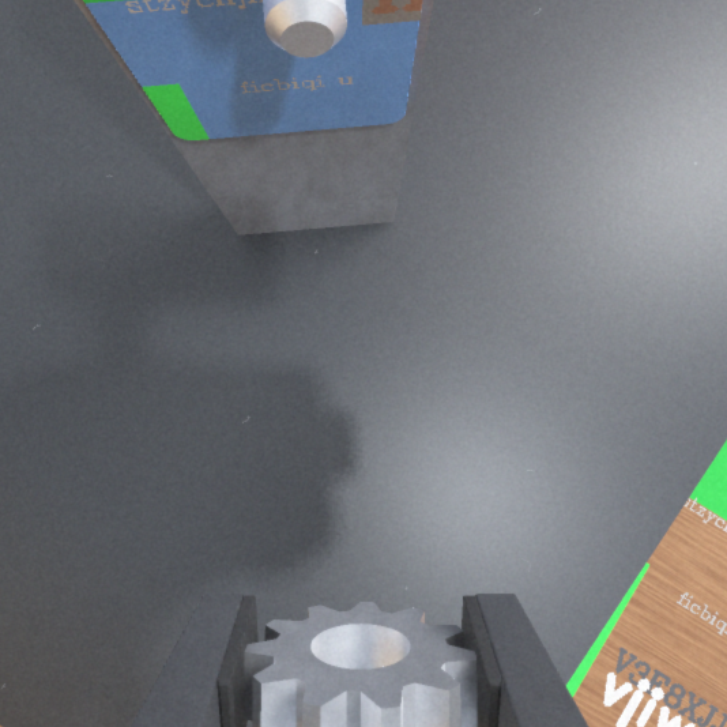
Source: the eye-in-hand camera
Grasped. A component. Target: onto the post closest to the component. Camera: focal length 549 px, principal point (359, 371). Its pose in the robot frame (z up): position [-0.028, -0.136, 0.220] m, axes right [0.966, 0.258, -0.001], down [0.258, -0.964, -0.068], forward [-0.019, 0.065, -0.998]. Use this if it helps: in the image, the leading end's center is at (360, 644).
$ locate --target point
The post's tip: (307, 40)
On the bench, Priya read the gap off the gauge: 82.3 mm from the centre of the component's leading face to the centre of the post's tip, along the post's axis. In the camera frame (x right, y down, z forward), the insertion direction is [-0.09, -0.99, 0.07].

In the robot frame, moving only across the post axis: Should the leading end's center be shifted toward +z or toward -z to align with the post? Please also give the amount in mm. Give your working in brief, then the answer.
Move to the right ≈ -0.3 mm, along [0.94, 0.34, -0.04]
Move away from the viewer ≈ -3.4 mm, along [-0.03, -0.01, -1.00]
z: -0.3 × -0.04 + -3.4 × -1.0 = 3.4 mm
Answer: +z, 3.4 mm

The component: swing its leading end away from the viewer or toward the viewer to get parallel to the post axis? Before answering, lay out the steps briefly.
If it were straight, the component would be seen about 112° from end-on
It's seen about 114° from end-on
Its tail end leans 114 - 112 = 2° away from the viewer, so its leading end points toward the viewer
Answer: away

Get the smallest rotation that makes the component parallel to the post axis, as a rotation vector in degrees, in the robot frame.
[-1, 0, 5]

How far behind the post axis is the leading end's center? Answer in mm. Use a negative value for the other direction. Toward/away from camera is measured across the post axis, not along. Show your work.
Leading end at (360, 644), post at (307, 40)
Gap along the axis ≈ 82.3 mm
Pushed straight on, it lands at (311, 55)
Its miss has a component of 15.8 px away from the viewer
Scale that way ≈ 4.7 px/mm
Offset = 15.8 / 4.7 = 3.4 mm
Answer: 3.4

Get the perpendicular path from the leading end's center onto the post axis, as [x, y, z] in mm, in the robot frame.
[-0.2, -0.1, 3.4]

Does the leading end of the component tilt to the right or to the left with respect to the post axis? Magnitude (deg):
right, 5°

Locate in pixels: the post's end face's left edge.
(280, 41)

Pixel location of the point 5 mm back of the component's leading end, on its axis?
(360, 682)

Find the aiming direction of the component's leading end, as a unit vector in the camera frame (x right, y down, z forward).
[0.00, -1.00, 0.04]

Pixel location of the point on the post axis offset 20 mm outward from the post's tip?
(319, 181)

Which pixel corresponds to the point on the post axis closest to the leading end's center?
(358, 656)

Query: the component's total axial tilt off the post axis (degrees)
5°

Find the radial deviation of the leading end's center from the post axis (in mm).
3.4 mm
